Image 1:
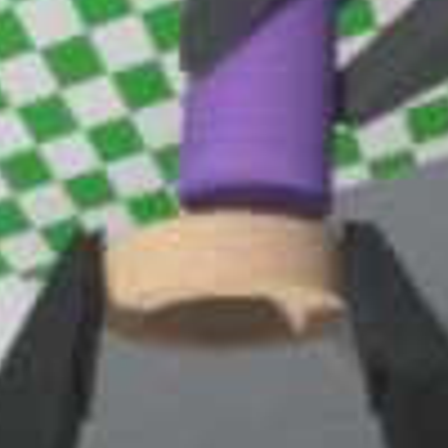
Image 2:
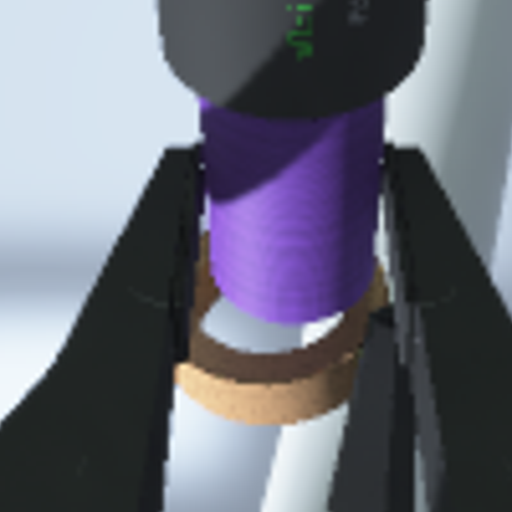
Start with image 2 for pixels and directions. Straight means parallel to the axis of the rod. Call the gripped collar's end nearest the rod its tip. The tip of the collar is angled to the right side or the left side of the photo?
It is angled to the left side.
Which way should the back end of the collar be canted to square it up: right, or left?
It should be canted left.
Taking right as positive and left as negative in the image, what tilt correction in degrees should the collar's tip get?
5°
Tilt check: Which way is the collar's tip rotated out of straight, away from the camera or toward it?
The tip is rotated 4° away from the camera.
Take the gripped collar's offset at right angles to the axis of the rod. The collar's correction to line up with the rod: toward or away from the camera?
Toward
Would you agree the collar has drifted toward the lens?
No
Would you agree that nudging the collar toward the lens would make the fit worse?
No
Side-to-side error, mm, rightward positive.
-3.1 mm
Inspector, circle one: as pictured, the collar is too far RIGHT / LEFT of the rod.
Left
